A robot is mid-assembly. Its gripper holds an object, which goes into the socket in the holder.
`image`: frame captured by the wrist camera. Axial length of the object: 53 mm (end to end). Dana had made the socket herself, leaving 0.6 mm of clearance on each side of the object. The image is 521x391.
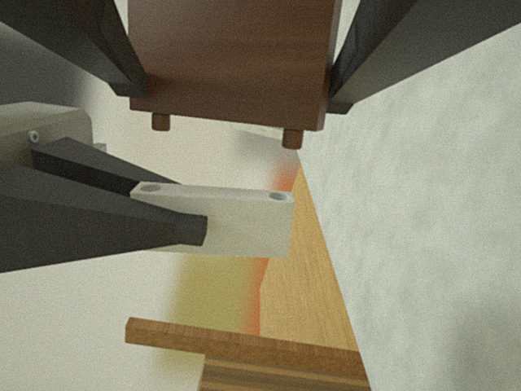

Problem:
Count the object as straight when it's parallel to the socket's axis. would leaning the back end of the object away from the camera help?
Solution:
no
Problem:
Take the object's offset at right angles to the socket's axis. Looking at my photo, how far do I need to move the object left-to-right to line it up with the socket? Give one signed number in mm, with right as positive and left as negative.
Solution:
-1.5 mm
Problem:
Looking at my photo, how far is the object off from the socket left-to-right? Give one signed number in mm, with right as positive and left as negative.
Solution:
+1.5 mm
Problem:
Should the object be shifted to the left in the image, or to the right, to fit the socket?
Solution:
It should be shifted to the left.
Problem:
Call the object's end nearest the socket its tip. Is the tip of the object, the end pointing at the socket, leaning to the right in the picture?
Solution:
No
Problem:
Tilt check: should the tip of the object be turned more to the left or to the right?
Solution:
right
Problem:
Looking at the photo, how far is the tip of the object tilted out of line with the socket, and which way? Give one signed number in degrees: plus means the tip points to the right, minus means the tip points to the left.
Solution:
-2°
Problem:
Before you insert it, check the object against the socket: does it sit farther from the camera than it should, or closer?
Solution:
Closer
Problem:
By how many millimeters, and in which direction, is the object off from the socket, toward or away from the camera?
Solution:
6.3 mm toward the camera
